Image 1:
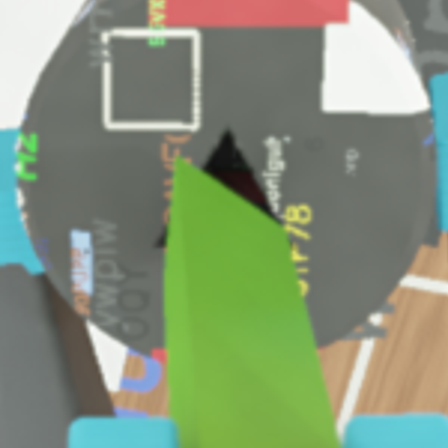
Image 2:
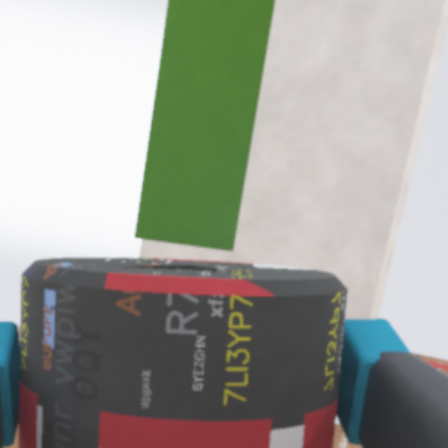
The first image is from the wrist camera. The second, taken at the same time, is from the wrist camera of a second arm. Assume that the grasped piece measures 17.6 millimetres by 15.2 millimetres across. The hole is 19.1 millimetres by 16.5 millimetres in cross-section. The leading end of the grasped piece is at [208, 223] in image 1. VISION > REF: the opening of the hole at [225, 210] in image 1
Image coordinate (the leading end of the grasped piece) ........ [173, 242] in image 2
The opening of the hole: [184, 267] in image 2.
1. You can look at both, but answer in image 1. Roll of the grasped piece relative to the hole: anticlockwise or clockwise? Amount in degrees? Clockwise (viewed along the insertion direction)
Anticlockwise, 25°
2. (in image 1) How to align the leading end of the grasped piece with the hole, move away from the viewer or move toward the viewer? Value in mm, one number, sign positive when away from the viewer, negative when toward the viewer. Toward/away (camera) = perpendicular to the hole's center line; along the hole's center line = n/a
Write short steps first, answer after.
Image 1: tip at [208, 223], hole at [225, 210]
Image 2: tip at [173, 242], hole at [184, 267]
Let g be the gap along the axis, d the offset away from image 1's camera, and s the offset to the right in image 1
s ≈ -2.0 mm
In image 1 it looks 1.9 mm out along the axis: 0.32 g + 0.95 d + 0.01 s = 1.9
In image 2 it looks 4.2 mm out along the axis: 1.0 g - 0.06 d - 0.01 s = 4.2
Solving: g = 4.2 mm, d = 0.6 mm
Answer: -0.6
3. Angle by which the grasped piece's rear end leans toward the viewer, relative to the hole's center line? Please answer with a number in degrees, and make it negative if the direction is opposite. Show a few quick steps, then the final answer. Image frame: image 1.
Tip at [208, 223]
50 mm back along its center line: [228, 382]
If it were straight, that would be at [178, 385]
The difference has a component of 9.9 px toward the viewer
At about 8.85 px/mm, that's 9.9 / 8.85 = 1.1 mm
Its rear end leans asin(1.1 / 50) = 1° that way, so its tip points away from the viewer
Answer: +1
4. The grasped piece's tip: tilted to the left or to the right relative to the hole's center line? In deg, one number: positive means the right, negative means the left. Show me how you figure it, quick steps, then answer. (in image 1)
Tip at [208, 223]
50 mm back along its center line: [228, 382]
If it were straight, that would be at [178, 385]
The difference has a component of 48.3 px to the right
At about 9.77 px/mm, that's 48.3 / 9.77 = 4.9 mm
Its rear end leans asin(4.9 / 50) = 6° that way, so its tip points to the left
Answer: -6
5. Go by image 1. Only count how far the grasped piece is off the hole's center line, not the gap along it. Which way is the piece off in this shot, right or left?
It's off to the left.
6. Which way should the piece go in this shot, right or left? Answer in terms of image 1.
It should go right.
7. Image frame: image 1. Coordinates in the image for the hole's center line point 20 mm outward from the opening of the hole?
[217, 264]
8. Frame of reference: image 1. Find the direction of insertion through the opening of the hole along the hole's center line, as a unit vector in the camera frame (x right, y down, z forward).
[0.13, -0.48, 0.87]
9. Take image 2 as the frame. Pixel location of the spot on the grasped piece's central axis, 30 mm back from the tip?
[202, 57]
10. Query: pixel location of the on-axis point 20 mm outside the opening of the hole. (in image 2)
[191, 146]
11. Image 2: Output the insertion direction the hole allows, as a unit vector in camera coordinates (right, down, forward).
[-0.04, 0.98, 0.18]
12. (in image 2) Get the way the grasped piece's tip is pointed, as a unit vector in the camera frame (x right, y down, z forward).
[-0.14, 0.97, 0.18]
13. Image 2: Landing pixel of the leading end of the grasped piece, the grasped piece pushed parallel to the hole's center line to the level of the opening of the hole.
[172, 267]
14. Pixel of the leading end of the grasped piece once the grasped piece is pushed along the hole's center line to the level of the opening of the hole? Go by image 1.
[210, 212]
